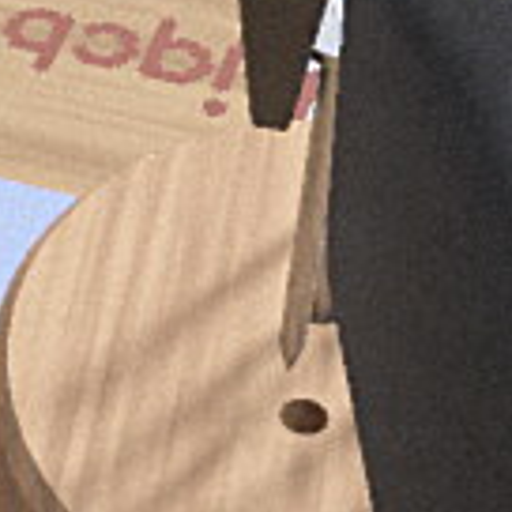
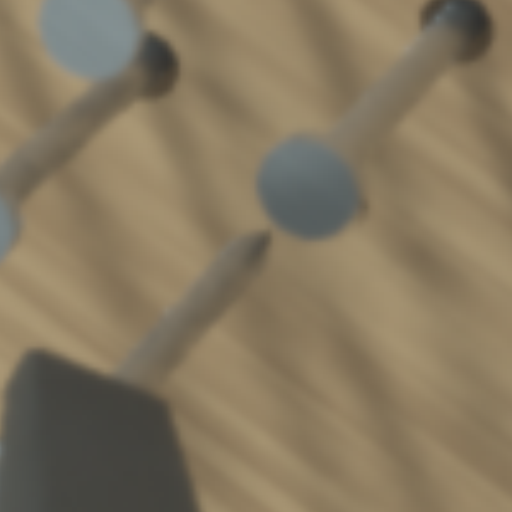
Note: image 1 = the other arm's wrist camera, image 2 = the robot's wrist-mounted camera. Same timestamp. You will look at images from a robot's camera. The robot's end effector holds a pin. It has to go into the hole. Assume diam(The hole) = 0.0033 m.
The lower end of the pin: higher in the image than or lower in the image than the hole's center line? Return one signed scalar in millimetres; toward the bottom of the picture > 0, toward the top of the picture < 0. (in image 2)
+0.6
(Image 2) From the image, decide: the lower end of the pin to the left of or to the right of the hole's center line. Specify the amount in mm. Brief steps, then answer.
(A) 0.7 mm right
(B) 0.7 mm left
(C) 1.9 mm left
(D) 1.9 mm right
Tip at [268, 231], hole at [331, 202]
Gap along the axis ≈ 2.8 mm
Pushed straight in, it lands at [290, 208]
Its miss has a component of 41.7 px to the left
Scale that way ≈ 21.57 px/mm
Offset = 41.7 / 21.57 = 1.9 mm
Answer: C
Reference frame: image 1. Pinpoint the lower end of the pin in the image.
[288, 369]
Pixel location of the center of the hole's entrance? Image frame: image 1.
[304, 416]
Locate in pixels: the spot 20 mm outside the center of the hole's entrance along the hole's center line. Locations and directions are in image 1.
[331, 200]
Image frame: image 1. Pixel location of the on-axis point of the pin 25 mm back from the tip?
[331, 90]
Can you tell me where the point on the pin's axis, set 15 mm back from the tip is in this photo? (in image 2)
[149, 363]
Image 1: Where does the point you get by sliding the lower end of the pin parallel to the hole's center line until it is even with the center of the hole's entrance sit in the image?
[284, 398]
